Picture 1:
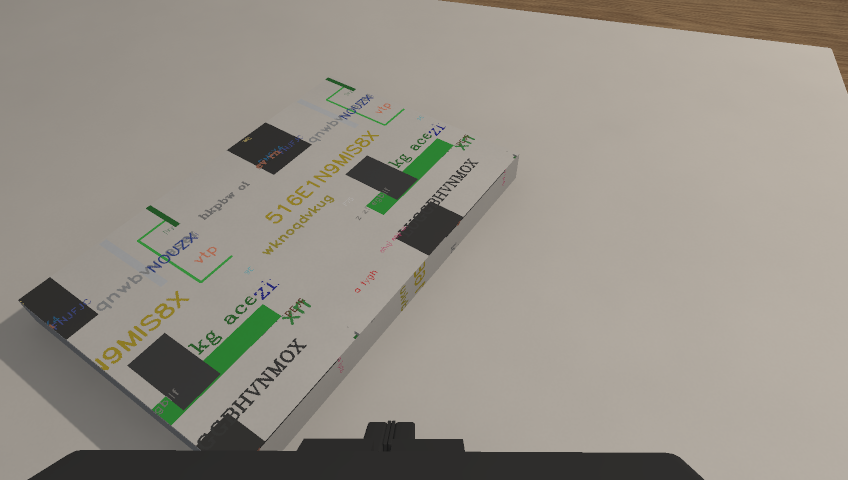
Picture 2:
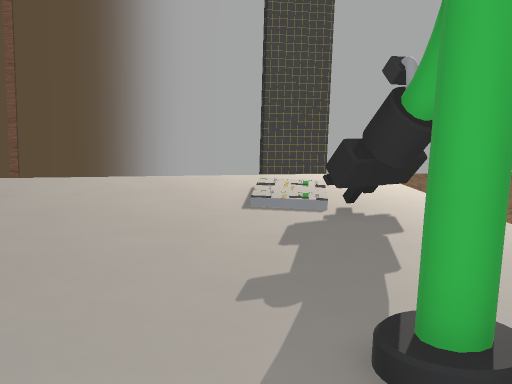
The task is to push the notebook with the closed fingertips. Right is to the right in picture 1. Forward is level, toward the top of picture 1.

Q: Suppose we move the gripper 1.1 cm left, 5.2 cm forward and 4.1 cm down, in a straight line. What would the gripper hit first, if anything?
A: The table

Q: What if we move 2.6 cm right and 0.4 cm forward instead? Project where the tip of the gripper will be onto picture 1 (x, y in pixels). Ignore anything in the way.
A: [490, 430]

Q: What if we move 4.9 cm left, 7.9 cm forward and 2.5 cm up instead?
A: [243, 174]

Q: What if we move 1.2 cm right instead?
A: [438, 444]

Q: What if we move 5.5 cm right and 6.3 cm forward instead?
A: [562, 258]

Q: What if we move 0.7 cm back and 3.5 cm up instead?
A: [382, 410]
